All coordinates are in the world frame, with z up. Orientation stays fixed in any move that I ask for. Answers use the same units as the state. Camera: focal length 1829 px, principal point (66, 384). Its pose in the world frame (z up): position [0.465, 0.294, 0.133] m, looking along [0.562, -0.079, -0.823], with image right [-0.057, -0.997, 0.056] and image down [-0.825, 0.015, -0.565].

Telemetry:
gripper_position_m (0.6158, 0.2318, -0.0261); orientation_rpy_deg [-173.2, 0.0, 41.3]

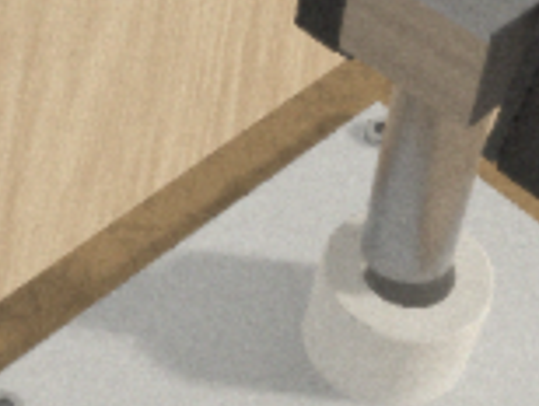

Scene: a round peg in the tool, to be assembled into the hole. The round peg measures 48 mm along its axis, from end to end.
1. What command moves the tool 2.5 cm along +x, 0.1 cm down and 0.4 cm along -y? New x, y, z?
(0.6408, 0.2278, -0.0271)
